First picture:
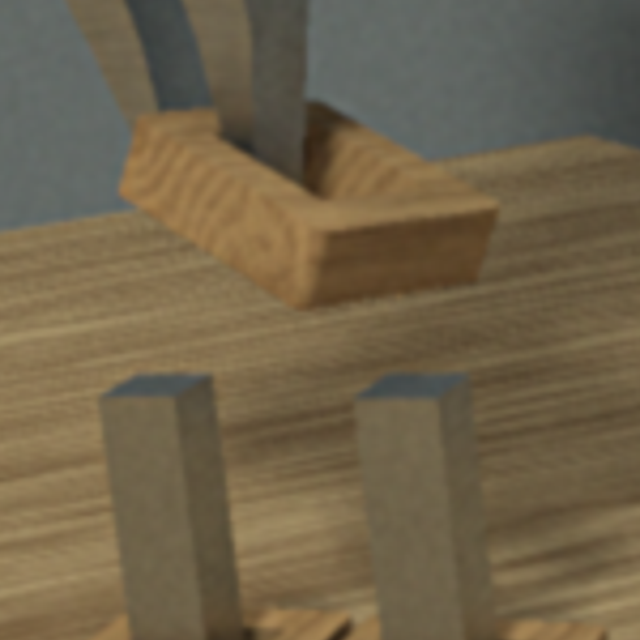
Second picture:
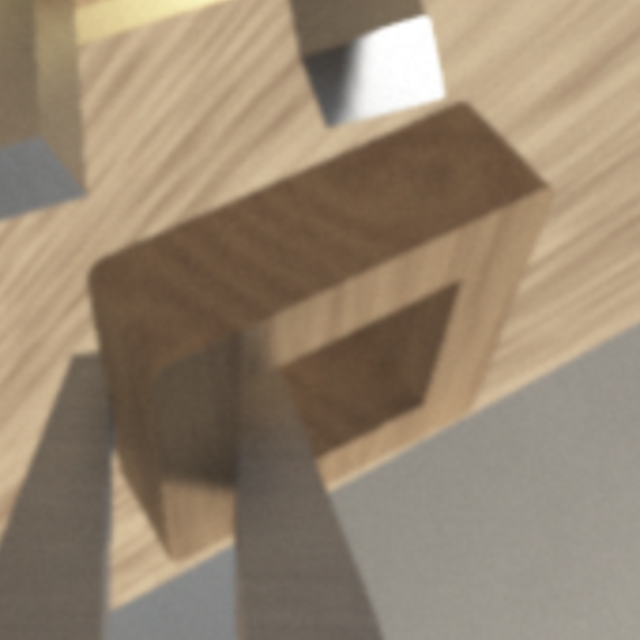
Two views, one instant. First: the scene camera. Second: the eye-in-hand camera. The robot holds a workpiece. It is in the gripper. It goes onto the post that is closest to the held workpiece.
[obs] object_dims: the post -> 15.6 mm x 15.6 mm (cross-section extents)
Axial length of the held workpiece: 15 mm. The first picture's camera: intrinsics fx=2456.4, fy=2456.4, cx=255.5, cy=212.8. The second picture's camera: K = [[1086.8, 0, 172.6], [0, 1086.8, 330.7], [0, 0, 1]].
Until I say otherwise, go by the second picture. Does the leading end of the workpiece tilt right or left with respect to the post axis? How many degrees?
24 degrees left
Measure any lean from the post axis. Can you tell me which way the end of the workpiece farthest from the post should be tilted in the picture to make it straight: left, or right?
Left
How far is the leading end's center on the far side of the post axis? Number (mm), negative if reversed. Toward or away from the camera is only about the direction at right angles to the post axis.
4.1
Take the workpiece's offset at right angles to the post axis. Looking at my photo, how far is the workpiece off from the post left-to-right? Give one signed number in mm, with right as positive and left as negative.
-16.7 mm
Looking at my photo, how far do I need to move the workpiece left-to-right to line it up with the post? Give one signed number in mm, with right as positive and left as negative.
+16.7 mm
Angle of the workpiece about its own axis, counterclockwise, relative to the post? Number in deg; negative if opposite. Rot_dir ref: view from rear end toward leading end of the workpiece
-19
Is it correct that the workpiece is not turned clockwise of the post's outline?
No
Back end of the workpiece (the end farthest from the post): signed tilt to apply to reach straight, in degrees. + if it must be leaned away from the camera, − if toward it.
2°
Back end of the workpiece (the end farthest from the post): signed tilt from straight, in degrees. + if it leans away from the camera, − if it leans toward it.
-2°
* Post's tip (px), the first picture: (411, 385)
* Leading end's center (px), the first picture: (298, 237)
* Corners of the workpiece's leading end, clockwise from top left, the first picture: (113, 192), (297, 171), (482, 281), (300, 313)
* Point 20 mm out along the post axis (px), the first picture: (399, 273)
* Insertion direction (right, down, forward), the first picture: [0.12, 0.98, 0.18]
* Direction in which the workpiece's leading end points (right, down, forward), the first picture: [-0.25, 0.90, 0.35]
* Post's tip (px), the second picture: (373, 77)
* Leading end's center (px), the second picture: (277, 305)
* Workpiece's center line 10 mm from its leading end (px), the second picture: (321, 366)
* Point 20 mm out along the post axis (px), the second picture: (403, 208)
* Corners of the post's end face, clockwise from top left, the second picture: (299, 57), (426, 18), (442, 95), (326, 128)
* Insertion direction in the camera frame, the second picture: [-0.09, -0.89, 0.45]
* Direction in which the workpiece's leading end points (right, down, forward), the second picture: [-0.47, -0.72, 0.51]
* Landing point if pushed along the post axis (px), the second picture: (249, 124)
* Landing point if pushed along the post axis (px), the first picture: (317, 389)
